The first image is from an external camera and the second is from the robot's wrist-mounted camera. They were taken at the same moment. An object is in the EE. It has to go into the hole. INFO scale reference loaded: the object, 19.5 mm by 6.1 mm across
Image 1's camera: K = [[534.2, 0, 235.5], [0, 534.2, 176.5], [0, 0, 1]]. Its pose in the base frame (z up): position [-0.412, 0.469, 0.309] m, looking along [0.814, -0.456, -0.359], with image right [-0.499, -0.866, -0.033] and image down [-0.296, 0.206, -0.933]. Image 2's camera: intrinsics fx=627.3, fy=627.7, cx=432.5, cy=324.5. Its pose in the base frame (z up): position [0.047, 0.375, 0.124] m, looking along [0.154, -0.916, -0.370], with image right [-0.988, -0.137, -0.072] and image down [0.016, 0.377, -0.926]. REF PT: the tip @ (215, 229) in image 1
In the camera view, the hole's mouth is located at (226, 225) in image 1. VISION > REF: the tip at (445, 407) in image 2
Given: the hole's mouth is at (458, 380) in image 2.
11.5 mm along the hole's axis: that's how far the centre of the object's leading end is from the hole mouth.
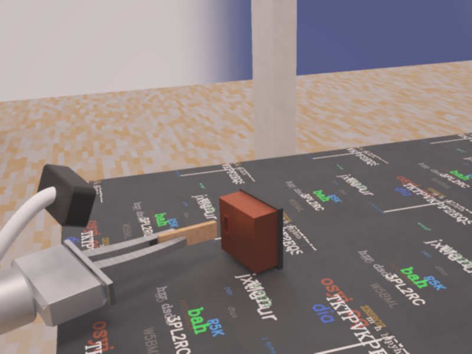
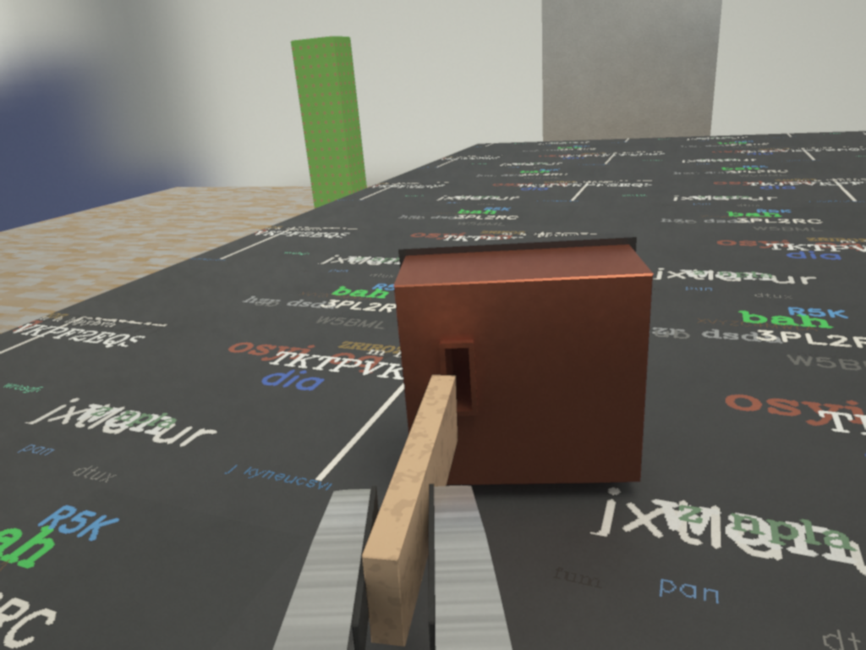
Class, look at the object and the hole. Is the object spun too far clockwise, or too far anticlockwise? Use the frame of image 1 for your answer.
clockwise
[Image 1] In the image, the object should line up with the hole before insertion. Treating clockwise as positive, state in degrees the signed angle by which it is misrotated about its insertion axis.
+1.8°
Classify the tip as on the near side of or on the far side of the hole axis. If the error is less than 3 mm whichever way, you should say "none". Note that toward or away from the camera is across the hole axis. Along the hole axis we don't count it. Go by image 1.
far side
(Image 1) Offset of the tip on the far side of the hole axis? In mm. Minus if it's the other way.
4.0
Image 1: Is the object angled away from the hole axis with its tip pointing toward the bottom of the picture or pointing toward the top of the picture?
down
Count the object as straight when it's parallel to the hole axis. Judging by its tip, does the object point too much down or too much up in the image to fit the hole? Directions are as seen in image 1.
down
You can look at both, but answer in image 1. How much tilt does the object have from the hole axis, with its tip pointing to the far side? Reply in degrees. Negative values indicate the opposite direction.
-4.8
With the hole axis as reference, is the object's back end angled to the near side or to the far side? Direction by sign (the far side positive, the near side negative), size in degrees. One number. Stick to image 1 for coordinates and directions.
4.8
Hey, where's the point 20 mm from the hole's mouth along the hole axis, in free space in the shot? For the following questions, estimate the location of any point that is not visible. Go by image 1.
(210, 230)
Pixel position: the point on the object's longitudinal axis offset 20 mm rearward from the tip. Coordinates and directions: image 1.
(199, 233)
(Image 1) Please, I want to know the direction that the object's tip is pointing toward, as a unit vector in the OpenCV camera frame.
[0.88, -0.19, 0.43]
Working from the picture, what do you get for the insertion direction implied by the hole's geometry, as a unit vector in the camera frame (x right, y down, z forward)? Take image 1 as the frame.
[0.83, -0.22, 0.51]
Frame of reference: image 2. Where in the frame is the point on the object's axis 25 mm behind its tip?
(428, 460)
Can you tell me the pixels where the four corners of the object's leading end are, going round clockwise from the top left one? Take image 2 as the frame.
(432, 374), (455, 375), (457, 439), (435, 438)
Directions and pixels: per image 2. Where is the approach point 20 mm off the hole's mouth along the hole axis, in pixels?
(455, 416)
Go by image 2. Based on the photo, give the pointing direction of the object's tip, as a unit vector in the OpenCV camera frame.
[0.17, -0.37, 0.91]
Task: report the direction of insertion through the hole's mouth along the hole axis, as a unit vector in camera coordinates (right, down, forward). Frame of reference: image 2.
[0.07, -0.38, 0.92]
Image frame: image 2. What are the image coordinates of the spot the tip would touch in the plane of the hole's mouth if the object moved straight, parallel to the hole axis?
(447, 387)
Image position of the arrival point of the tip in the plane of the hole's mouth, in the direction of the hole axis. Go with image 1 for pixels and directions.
(224, 226)
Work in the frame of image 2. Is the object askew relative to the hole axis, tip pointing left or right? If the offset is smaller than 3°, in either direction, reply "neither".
right
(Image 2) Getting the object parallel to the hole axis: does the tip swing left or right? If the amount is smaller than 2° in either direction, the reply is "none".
left
